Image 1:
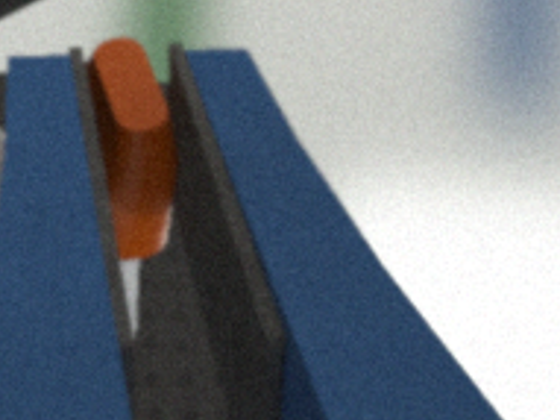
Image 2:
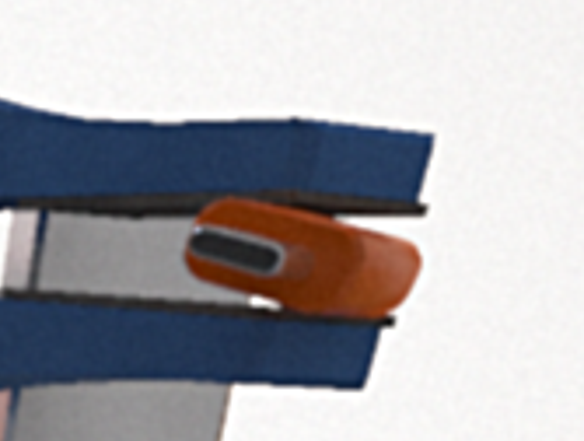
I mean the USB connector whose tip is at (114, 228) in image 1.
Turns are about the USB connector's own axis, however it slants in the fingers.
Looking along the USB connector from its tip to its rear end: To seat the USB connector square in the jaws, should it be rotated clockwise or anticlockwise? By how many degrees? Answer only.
Anticlockwise, 11.8°
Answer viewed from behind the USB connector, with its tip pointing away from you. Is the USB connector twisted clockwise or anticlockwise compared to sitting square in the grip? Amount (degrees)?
Anticlockwise, 11.8°
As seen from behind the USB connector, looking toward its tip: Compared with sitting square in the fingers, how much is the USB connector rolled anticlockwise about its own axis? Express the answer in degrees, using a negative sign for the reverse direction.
11.8
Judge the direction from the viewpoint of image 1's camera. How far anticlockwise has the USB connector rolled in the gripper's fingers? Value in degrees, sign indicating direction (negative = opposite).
11.8
